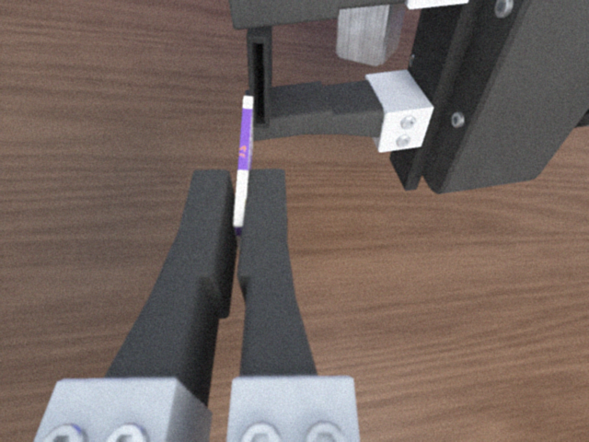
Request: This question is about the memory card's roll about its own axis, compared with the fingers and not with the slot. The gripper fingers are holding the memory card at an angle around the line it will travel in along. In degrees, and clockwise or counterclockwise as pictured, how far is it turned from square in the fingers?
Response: 8 degrees, clockwise
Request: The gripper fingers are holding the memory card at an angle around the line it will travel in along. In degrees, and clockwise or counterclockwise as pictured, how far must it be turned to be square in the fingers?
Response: 8 degrees, counterclockwise
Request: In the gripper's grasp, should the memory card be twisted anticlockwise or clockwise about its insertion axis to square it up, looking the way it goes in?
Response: Anticlockwise
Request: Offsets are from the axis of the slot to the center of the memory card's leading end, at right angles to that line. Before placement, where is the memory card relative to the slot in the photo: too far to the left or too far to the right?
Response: It's too far to the left.
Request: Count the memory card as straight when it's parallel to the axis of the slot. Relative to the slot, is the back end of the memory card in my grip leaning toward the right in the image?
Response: Yes
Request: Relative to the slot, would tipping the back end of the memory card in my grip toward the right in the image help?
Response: No
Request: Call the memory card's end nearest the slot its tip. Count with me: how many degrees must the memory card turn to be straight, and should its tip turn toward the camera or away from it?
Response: 21 degrees, away from the camera.
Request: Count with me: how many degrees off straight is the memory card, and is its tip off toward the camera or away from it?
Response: 21 degrees, toward the camera.
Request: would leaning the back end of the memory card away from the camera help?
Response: no
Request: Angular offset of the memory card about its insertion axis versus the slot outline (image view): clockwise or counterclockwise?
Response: clockwise
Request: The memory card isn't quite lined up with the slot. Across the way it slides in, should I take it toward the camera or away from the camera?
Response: toward
